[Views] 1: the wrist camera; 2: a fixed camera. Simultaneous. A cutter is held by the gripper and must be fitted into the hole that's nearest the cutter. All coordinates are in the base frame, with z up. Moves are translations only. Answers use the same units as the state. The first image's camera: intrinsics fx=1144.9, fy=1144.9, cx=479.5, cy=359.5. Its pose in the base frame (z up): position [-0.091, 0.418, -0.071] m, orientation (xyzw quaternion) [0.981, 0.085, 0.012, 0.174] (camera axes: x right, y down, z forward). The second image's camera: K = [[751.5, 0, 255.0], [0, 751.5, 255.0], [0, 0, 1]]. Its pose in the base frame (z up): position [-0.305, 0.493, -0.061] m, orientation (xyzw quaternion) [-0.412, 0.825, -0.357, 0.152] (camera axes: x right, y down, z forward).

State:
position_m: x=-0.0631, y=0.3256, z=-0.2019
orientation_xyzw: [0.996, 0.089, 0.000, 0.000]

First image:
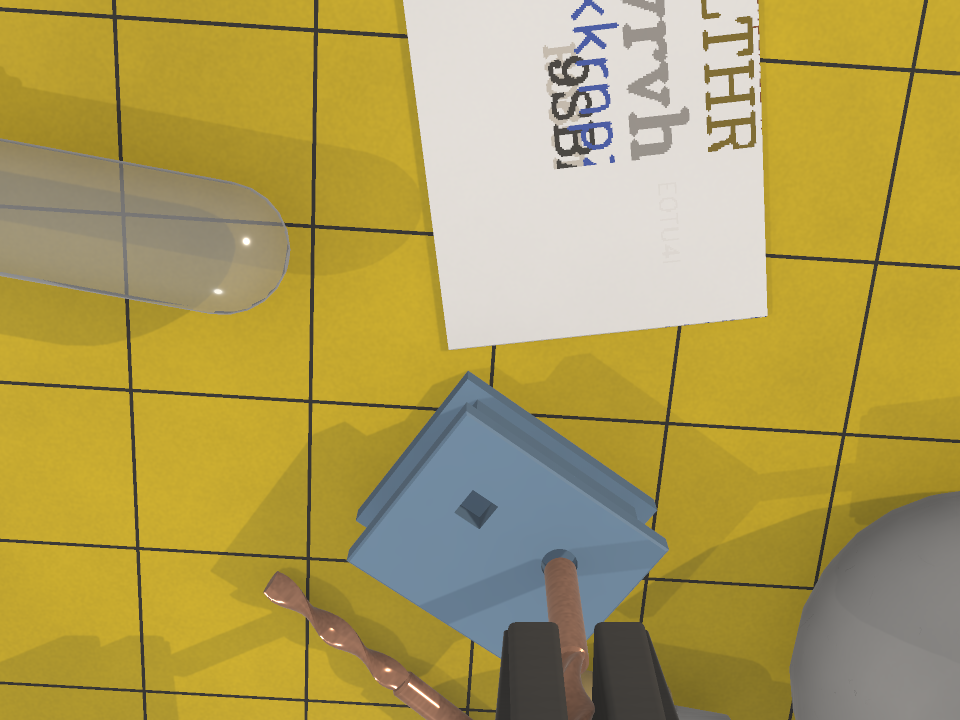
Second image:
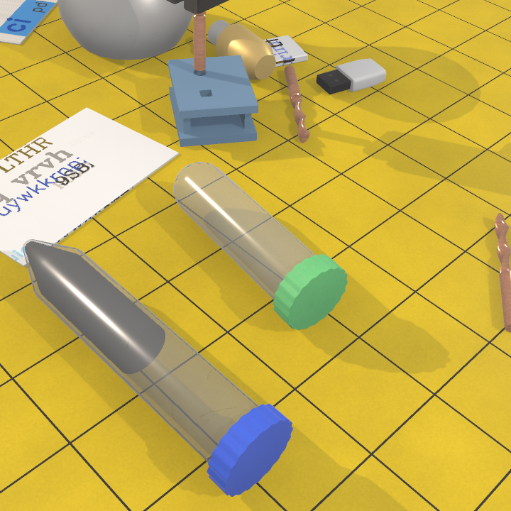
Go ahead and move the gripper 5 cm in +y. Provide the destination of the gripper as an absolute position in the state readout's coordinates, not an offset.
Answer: x=-0.0631, y=0.3756, z=-0.2019

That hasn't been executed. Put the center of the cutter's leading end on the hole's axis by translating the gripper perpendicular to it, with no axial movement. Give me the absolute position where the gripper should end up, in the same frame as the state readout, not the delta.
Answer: x=-0.0631, y=0.3255, z=-0.2019
